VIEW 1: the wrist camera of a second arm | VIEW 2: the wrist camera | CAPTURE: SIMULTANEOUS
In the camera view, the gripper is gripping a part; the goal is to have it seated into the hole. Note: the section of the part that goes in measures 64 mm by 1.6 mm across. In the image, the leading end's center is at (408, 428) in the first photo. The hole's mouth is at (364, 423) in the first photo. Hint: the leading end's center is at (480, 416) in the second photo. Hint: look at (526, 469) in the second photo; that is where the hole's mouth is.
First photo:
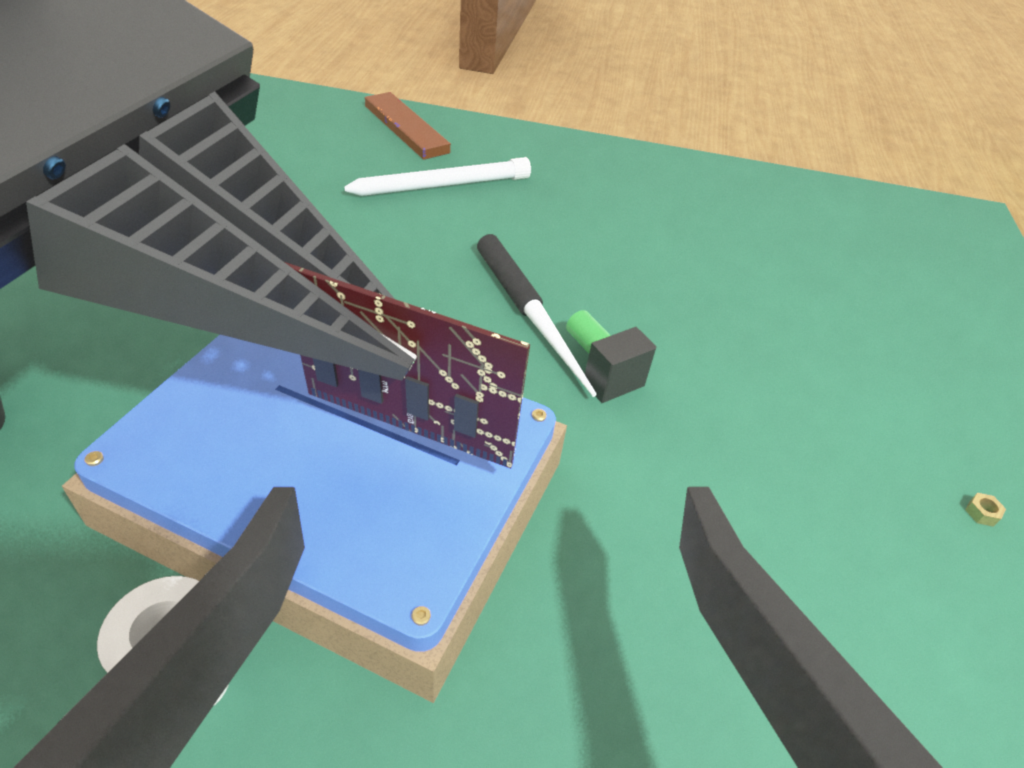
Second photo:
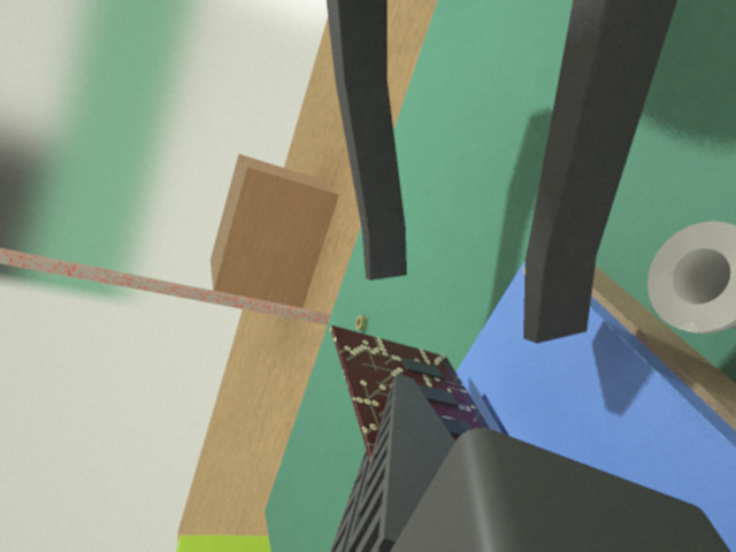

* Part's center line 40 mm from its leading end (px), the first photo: (403, 331)
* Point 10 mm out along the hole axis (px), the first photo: (362, 401)
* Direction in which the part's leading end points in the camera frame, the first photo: [-0.08, 0.64, 0.76]
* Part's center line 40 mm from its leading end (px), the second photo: (376, 393)
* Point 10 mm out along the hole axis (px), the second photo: (501, 467)
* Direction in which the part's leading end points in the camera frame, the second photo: [0.87, 0.28, 0.40]
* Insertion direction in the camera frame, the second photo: [0.89, 0.21, 0.39]
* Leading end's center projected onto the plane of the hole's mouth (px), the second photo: (506, 419)
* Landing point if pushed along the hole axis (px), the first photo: (409, 452)
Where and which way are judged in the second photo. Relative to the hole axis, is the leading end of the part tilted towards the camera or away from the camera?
Away
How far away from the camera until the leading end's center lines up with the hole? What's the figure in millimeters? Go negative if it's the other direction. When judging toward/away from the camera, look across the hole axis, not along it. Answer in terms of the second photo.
-9.8
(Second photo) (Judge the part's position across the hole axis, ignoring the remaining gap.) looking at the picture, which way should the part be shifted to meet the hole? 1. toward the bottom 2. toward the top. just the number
1
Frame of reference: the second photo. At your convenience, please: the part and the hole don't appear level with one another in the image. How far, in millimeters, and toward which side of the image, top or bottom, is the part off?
Toward the top, 14.9 mm
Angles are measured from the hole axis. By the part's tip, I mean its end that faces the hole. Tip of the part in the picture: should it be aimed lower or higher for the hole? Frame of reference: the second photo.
higher
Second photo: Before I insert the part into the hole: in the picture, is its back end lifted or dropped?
Lifted
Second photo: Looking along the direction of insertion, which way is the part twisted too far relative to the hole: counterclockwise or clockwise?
counterclockwise
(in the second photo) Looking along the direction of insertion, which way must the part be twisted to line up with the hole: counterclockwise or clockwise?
clockwise
